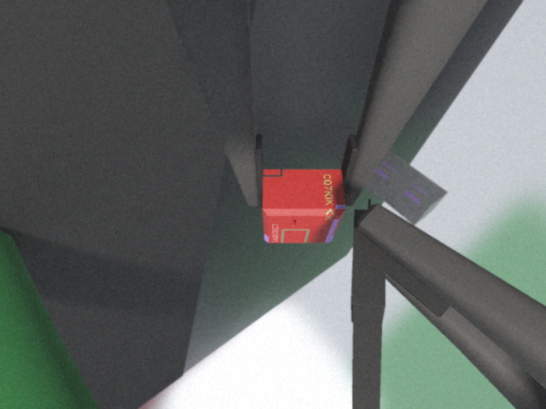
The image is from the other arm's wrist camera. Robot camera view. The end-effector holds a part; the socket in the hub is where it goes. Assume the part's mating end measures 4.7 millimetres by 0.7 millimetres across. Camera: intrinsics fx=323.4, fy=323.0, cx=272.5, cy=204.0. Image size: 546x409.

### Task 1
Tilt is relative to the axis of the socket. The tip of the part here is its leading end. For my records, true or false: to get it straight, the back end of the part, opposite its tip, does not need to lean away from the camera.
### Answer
False
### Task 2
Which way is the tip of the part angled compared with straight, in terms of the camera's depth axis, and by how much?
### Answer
Away from the camera, 12°
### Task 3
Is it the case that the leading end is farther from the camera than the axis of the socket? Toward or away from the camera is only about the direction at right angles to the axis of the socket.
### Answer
no
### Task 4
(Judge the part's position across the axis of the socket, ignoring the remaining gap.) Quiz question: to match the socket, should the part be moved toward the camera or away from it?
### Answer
Away from it
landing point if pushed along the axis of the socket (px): (369, 201)
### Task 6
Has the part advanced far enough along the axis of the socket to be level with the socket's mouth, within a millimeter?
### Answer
yes
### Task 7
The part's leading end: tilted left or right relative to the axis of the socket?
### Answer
right
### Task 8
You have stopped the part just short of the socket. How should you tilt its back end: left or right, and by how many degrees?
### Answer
Right, 9°
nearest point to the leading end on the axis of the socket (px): (293, 224)
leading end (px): (369, 203)
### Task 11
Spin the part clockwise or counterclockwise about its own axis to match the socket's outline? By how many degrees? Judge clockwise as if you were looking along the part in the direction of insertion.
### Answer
Can't tell exactly from this view: somewhere between 33 degrees clockwise and 3 degrees clockwise. I'd look again from closer, or from another side.
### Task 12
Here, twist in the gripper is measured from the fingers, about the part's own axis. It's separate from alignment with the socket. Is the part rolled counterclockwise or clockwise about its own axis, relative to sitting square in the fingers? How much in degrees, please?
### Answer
Unclear from this view: probably between 15 degrees clockwise and 15 degrees counterclockwise. A closer look or another angle would help.
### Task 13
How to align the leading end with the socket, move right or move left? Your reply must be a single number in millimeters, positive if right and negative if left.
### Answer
-25.2
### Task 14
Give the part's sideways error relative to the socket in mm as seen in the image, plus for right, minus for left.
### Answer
+25.2 mm
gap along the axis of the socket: 0.7 mm
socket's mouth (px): (293, 223)
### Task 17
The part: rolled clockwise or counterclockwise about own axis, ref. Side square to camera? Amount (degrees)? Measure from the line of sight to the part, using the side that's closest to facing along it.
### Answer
Unclear from this view: somewhere between 12 degrees clockwise and 18 degrees counterclockwise. A closer look or another angle would help.
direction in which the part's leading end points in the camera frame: [0.19, -0.78, 0.60]
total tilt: 15 degrees
